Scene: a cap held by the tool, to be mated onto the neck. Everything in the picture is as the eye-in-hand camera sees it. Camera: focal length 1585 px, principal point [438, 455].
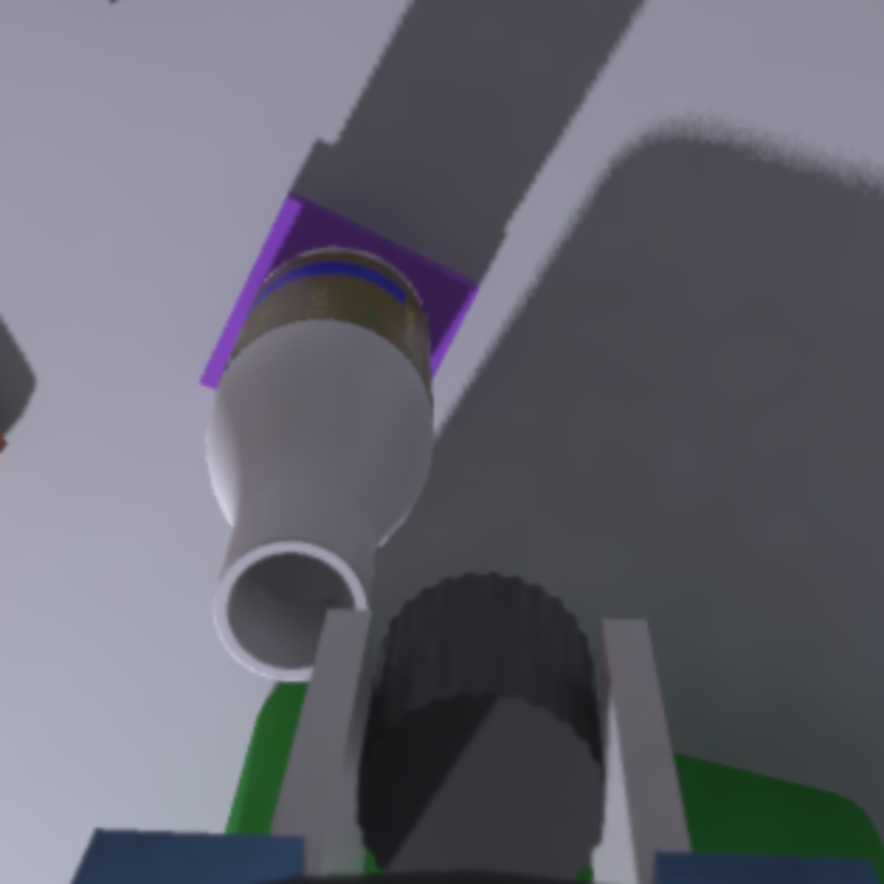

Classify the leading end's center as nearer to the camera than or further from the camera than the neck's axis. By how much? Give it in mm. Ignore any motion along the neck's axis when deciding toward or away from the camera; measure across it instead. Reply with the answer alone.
6 mm further

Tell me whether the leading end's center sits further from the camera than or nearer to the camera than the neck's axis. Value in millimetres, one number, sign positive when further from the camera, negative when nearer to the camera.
+6

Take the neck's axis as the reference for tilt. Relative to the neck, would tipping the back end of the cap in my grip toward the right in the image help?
Yes

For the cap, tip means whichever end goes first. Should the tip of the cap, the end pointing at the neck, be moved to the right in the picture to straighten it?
No

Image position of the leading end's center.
[484, 671]

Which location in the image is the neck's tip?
[291, 611]

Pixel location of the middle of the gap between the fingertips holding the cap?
[483, 717]

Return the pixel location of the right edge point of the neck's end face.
[370, 613]

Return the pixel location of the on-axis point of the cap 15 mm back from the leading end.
[482, 747]

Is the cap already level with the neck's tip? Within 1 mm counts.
yes

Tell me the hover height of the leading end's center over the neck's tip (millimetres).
1

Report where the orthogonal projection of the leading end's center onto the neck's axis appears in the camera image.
[290, 615]

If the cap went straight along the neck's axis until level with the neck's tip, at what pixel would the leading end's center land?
[484, 668]
